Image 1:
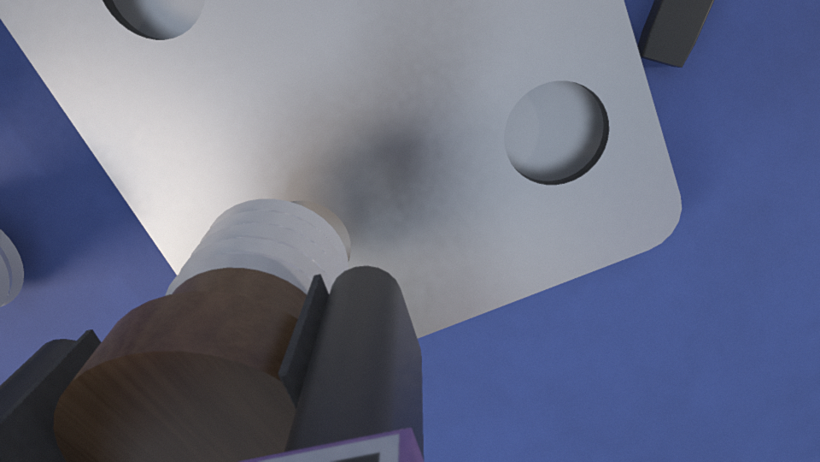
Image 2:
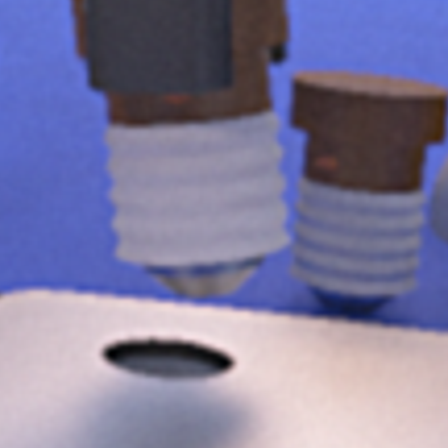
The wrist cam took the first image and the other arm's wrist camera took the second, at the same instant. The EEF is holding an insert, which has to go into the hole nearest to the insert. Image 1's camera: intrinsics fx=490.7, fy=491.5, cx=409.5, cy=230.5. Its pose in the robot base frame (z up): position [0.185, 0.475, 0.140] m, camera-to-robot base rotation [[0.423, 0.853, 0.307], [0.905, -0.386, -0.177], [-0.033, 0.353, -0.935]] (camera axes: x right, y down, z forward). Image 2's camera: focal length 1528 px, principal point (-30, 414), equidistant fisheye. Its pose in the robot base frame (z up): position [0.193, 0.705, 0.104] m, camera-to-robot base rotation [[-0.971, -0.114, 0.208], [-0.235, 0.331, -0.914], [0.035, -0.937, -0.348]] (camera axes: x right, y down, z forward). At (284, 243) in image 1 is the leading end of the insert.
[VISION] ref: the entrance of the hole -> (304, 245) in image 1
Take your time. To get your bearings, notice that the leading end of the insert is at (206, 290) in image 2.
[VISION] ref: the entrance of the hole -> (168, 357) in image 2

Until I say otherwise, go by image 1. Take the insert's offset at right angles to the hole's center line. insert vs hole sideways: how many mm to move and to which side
0.9 mm, right
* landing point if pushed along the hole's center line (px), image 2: (200, 364)
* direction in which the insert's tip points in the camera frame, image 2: [0.12, 0.95, 0.28]
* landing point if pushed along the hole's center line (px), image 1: (299, 223)
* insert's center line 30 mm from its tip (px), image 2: (192, 134)

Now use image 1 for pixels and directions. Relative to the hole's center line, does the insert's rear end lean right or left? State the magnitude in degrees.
right, 2 degrees

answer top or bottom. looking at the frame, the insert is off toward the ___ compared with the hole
top
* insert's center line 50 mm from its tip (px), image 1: (219, 405)

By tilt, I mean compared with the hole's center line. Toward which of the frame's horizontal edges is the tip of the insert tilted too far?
Toward the top edge

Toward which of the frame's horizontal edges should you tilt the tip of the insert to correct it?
Toward the bottom edge
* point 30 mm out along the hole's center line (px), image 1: (272, 296)
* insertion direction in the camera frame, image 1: [0.03, -0.35, 0.94]
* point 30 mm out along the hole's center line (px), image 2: (179, 207)

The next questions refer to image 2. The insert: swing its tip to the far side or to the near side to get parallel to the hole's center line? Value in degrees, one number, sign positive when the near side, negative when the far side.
-2

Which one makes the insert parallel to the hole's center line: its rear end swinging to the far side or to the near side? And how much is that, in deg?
near side, 2 degrees

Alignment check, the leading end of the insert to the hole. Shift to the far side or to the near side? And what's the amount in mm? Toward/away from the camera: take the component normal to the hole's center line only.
far side, 2.5 mm
